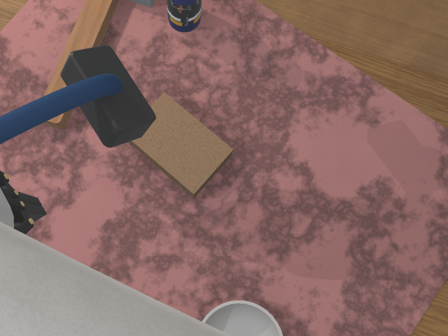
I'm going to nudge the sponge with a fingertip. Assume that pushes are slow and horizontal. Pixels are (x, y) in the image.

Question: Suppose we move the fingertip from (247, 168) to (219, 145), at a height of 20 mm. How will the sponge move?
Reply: It slides, and turns counterclockwise by about 10° (seen from above).
